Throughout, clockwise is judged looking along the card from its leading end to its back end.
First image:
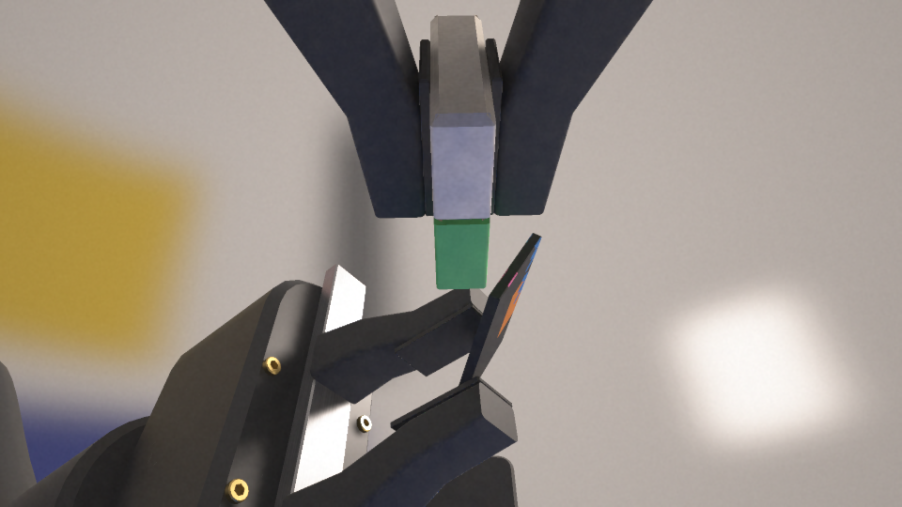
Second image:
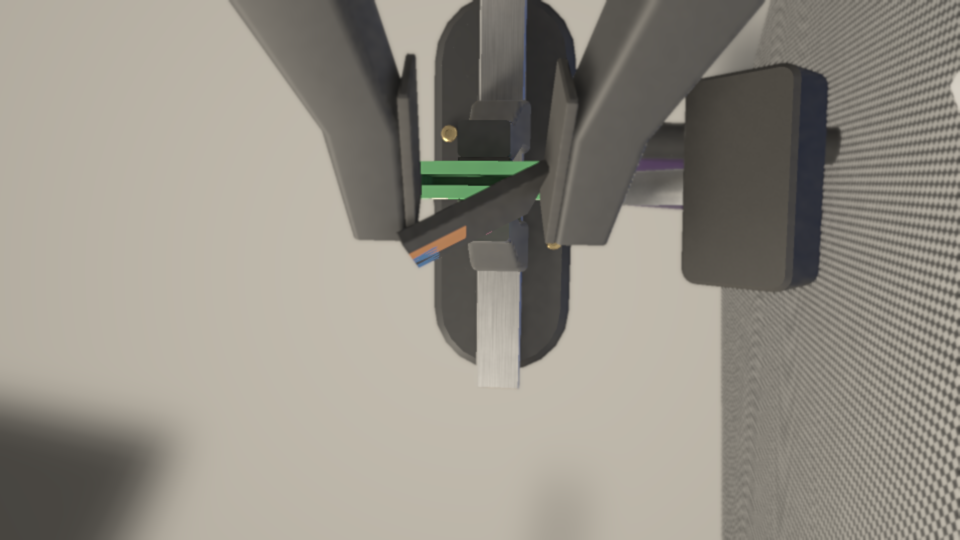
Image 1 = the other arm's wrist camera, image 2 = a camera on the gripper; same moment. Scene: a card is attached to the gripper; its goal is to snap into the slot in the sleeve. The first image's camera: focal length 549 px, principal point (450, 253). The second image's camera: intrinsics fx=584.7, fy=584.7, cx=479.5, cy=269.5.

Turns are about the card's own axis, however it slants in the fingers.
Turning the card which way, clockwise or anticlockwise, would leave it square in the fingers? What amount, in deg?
anticlockwise, 28.2 degrees
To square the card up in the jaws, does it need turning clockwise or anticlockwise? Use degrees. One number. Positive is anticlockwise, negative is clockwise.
28.2
